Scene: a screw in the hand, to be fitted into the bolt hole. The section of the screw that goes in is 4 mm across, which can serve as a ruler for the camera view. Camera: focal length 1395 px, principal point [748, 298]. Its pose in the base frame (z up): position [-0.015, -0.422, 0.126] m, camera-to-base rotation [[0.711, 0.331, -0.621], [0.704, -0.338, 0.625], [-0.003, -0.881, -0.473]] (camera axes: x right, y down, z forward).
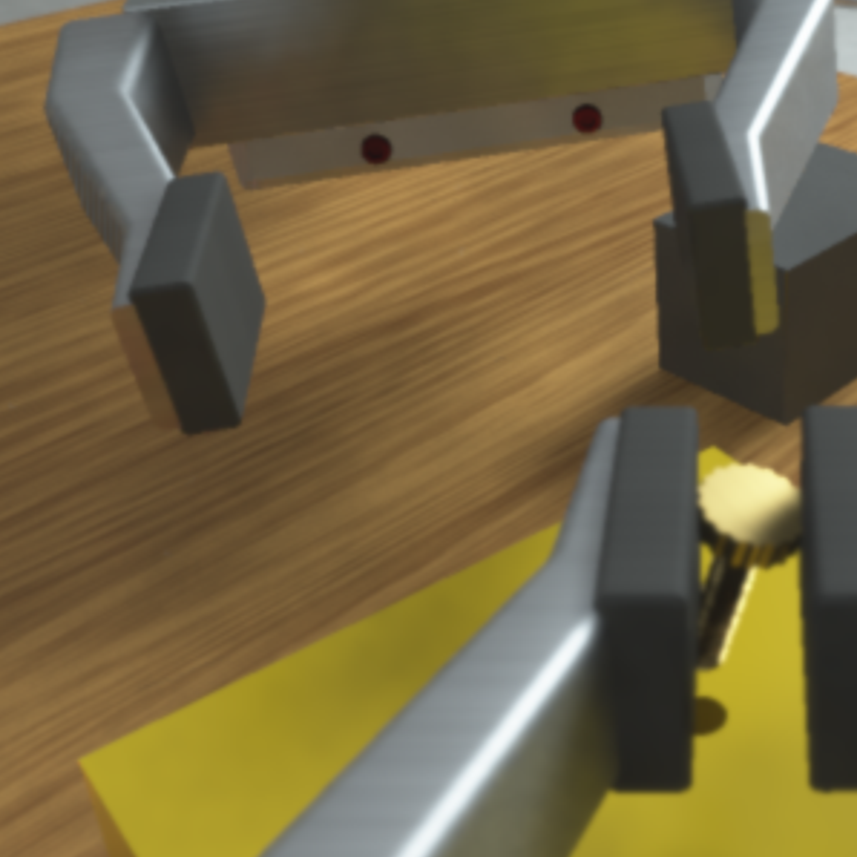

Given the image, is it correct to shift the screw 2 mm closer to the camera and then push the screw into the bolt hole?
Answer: Not yet. That move goes the wrong way. Swing the screw's tail end 14 degrees left and 7 degrees farther from the camera, pivoting on its tip. Shift the screw 2 mm farther from the camera. Then slide it straight in.
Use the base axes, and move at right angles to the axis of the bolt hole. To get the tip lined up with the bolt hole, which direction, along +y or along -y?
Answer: +y
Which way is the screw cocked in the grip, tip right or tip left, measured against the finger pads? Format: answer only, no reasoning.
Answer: left
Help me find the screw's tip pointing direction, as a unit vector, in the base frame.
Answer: [-0.26, -0.10, -0.96]
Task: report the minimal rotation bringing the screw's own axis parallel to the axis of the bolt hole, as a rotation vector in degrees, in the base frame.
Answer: [6, -15, 0]
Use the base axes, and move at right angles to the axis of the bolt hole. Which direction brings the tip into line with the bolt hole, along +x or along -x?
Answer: -x
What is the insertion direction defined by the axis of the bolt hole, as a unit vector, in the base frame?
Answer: [0.00, 0.00, -1.00]
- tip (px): [701, 655]
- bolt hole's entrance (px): [700, 715]
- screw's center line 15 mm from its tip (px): [741, 541]
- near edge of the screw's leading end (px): [701, 672]
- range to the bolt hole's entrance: 14.0 cm
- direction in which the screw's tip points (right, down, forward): [-0.25, 0.79, 0.56]
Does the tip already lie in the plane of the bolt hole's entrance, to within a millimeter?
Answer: no
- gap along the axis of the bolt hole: 10 mm
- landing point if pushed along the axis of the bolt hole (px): [703, 732]
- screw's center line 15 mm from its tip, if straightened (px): [697, 523]
